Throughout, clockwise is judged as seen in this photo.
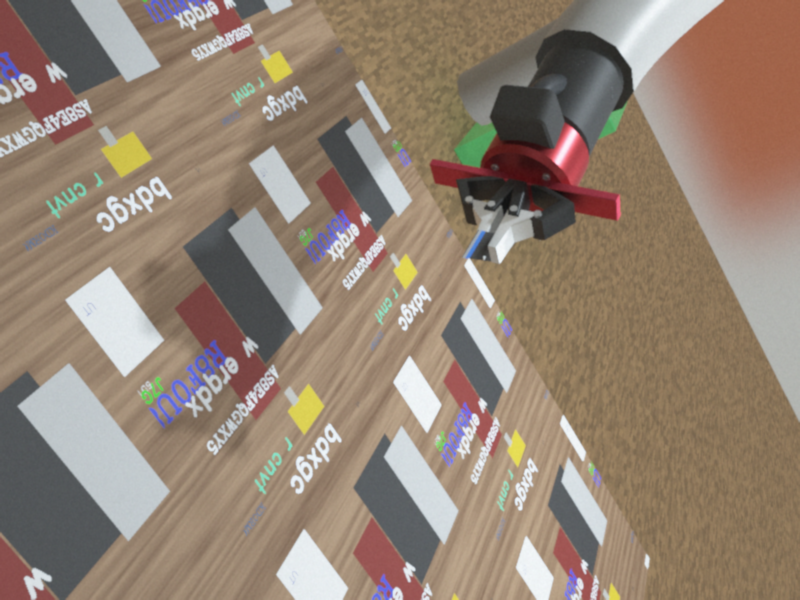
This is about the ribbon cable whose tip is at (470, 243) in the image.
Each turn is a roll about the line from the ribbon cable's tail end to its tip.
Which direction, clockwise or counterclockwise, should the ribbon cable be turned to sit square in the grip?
counterclockwise

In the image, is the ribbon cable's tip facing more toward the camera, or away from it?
toward

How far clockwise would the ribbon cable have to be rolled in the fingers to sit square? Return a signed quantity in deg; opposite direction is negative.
-19
